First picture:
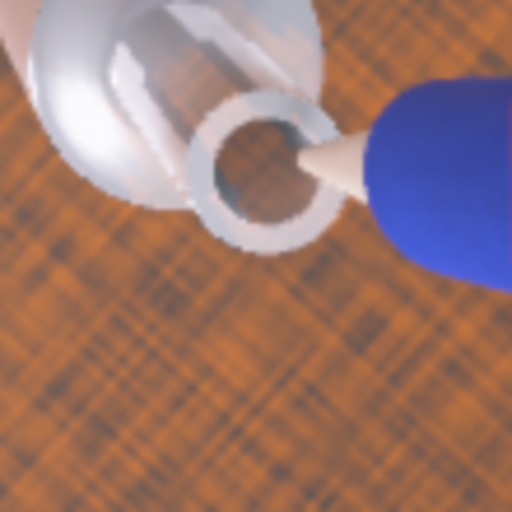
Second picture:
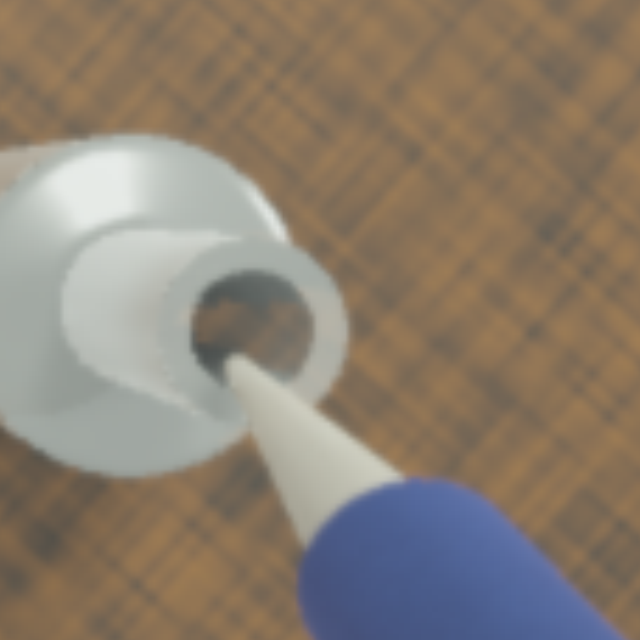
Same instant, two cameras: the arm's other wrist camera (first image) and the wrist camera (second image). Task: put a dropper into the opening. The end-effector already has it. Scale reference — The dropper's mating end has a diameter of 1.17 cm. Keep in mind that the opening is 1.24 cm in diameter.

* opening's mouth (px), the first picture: (267, 171)
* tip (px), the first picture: (307, 159)
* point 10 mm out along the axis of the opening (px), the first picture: (290, 199)
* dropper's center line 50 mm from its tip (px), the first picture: (465, 177)
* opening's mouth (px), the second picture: (252, 331)
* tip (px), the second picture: (236, 367)
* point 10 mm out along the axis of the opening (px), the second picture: (282, 338)
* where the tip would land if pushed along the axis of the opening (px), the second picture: (220, 362)
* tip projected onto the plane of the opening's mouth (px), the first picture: (294, 145)
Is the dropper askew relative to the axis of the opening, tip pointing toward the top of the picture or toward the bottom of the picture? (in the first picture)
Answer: down
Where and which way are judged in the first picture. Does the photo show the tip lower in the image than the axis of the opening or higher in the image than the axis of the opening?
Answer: higher
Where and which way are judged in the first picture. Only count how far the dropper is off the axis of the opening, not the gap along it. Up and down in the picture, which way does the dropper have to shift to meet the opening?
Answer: Down
